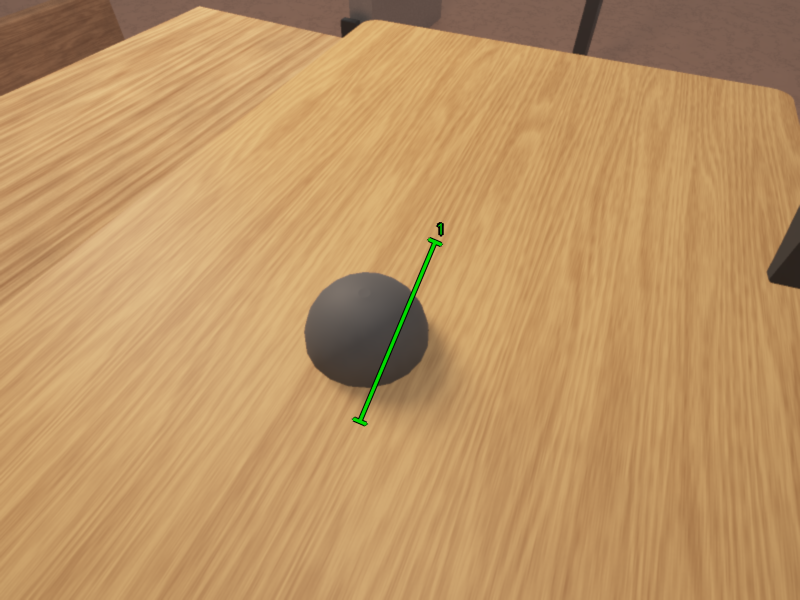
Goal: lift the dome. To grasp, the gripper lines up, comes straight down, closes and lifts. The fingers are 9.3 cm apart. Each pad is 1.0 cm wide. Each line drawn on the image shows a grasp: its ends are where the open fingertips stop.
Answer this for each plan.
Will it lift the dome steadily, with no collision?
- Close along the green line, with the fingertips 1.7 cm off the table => No.
